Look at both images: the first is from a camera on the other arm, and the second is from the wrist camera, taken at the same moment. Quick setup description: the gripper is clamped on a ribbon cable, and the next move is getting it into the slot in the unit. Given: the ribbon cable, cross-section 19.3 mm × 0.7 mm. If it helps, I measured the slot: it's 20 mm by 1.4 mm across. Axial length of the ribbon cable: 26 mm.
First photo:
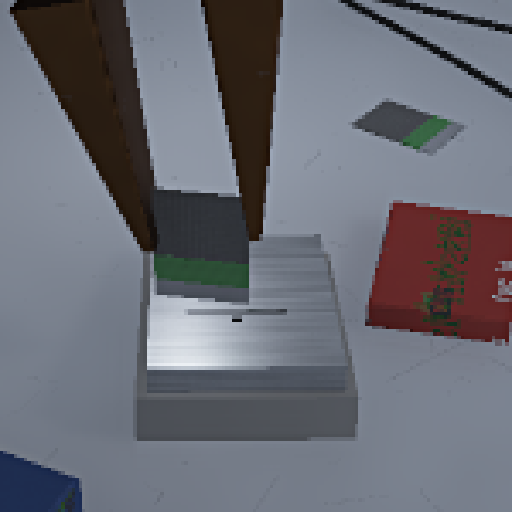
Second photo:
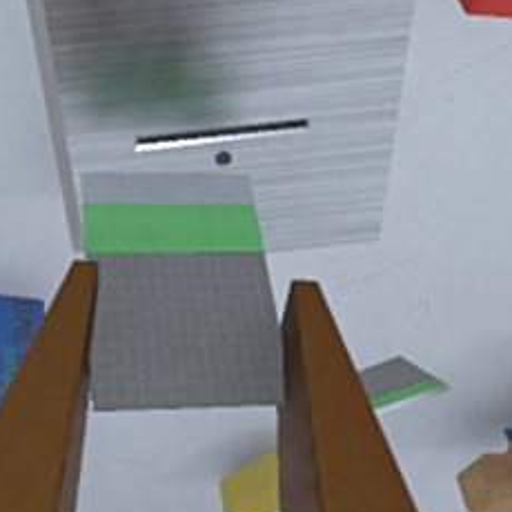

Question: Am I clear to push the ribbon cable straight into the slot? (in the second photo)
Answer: No. Tilt the ribbon cable's rear end 10° closer to the camera, pivoting on its leading end. Twist it 11° counterclockwise, as seen from its rear end. Move the ribbon cable 7.2 mm right and 0.7 mm closer to the camera. Then push it straight in.

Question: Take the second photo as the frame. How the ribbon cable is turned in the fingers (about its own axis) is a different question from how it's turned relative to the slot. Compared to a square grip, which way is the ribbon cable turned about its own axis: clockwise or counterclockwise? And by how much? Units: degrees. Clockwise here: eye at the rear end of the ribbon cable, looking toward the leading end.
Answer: 7° clockwise
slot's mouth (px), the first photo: (236, 311)
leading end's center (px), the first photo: (201, 298)
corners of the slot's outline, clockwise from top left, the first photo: (188, 310), (284, 309), (285, 313), (188, 313)
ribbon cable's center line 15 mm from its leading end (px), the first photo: (201, 238)
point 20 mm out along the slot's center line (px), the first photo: (237, 224)
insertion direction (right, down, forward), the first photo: [-0.01, 0.91, 0.42]
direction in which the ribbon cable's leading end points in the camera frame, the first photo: [0.00, 0.82, 0.58]
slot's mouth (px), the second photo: (222, 134)
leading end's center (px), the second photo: (166, 174)
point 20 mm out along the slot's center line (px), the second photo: (255, 274)
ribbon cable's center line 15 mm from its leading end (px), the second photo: (181, 298)
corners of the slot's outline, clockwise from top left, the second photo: (136, 139), (308, 120), (307, 129), (137, 148)
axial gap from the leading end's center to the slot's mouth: 3.9 mm
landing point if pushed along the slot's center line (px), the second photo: (162, 150)
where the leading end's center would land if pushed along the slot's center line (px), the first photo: (201, 315)
